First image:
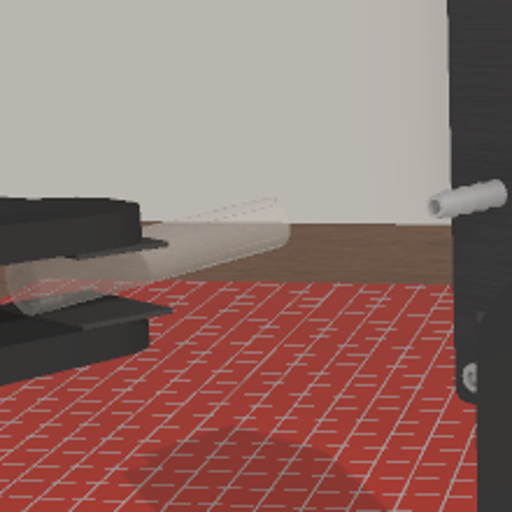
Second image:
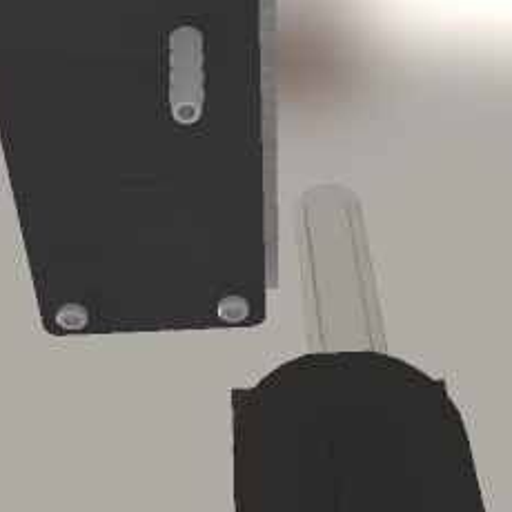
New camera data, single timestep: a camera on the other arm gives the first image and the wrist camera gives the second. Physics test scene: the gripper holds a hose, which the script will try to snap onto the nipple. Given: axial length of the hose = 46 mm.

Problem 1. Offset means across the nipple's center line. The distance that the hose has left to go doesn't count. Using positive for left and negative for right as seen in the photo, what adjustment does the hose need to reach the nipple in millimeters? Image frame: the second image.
+15.8 mm
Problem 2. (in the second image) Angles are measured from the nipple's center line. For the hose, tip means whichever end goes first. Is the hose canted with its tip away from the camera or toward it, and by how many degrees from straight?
Tip away from the camera, 2°
